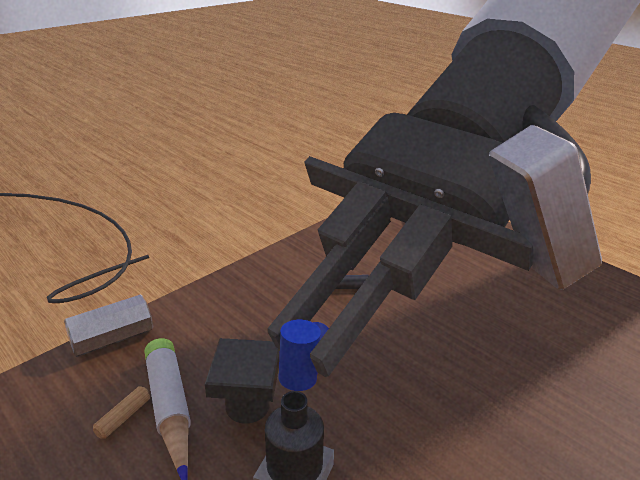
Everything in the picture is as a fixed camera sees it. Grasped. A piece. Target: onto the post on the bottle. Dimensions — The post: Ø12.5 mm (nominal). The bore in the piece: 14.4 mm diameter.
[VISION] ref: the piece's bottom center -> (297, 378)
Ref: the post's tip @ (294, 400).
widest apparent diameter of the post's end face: 27 px
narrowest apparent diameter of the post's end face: 21 px
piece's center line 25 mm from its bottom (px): (300, 333)
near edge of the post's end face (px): (294, 411)
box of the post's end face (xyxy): [280, 390, 307, 411]
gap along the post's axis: 13.7 mm
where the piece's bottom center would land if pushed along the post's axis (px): (297, 399)
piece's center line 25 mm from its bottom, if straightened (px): (297, 337)
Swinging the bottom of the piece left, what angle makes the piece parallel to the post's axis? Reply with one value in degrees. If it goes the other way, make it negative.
-3.0
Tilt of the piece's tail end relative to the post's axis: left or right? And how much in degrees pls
right, 3.0°
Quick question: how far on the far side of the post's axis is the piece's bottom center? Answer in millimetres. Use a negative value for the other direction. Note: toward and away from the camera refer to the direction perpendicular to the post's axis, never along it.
+0.9
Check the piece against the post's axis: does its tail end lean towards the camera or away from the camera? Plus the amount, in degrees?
away, 5.3°
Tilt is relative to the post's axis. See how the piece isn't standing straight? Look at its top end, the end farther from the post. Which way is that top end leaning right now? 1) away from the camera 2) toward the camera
1
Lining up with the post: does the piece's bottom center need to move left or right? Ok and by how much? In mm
left, 1.6 mm
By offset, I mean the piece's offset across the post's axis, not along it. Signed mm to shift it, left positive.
1.6 mm
